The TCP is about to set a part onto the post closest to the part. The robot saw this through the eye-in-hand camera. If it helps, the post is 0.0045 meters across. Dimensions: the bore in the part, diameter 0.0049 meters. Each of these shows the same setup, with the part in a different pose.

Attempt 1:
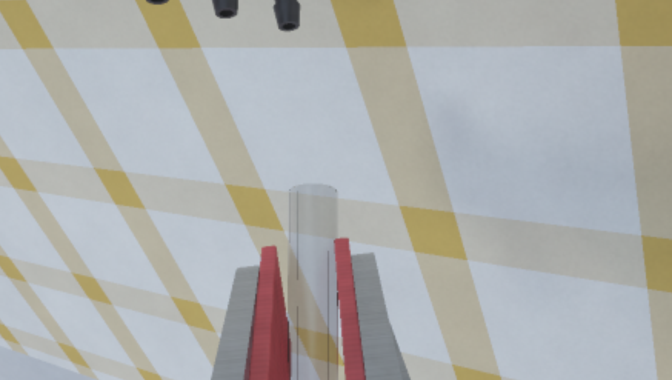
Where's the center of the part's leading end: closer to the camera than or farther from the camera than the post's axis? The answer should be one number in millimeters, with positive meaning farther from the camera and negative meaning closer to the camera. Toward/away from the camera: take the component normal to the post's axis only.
0.5
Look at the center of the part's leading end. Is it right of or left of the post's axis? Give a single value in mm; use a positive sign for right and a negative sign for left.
1.1
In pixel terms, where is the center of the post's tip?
(288, 26)
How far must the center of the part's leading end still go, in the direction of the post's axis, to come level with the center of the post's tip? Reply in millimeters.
27.3 mm

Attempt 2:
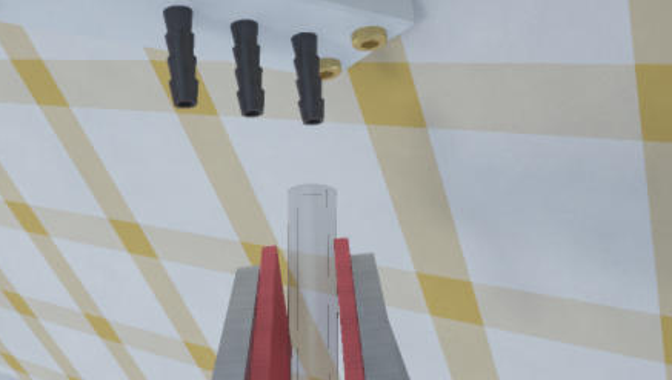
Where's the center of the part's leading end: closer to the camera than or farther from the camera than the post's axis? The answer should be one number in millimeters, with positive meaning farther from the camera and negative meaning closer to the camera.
-3.1
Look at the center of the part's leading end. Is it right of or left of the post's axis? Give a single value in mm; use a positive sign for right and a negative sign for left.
-1.4
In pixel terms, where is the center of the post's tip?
(313, 121)
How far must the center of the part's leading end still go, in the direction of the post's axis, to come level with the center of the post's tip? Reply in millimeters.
12.1 mm

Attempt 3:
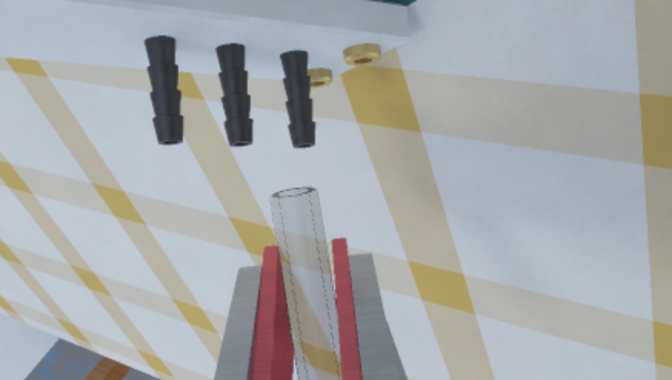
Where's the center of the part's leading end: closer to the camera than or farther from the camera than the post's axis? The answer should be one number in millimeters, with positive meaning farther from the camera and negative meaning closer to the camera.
-0.8
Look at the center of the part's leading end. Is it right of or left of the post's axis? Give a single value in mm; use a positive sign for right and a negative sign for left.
-2.5
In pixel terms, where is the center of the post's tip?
(304, 146)
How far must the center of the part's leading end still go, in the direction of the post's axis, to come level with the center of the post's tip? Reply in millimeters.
7.1 mm

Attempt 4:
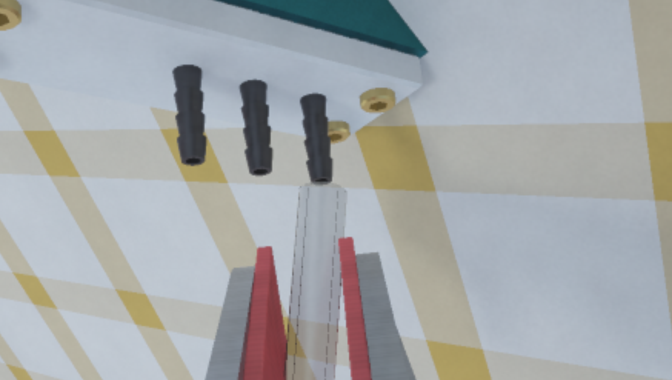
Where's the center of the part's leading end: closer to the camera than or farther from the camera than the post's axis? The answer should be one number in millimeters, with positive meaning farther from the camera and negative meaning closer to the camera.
-2.0
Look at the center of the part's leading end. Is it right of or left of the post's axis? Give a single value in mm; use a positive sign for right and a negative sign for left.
0.1
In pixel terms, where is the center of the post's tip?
(321, 181)
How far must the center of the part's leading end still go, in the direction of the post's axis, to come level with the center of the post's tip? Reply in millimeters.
2.2 mm

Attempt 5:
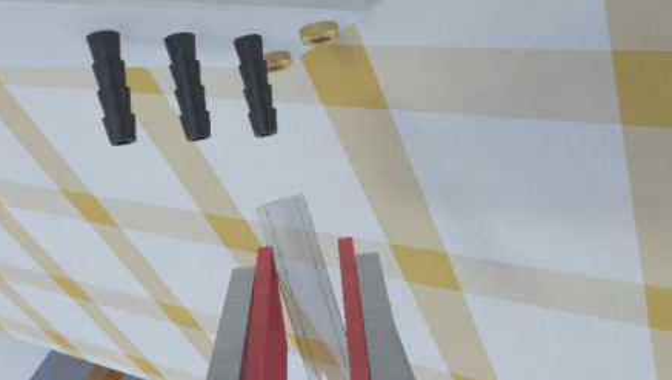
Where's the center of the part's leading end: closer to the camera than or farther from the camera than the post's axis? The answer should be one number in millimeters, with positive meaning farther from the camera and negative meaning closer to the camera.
2.0
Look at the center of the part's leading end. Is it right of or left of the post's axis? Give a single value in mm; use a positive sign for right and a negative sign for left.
0.1
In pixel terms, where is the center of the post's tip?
(266, 134)
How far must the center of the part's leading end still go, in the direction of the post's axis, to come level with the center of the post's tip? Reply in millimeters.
9.8 mm
